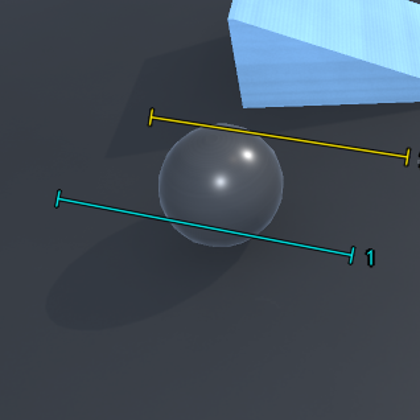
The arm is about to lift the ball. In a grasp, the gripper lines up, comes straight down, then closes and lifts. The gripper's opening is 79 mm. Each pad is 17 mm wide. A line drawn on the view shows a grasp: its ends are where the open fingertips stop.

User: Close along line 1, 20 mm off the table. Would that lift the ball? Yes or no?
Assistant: No
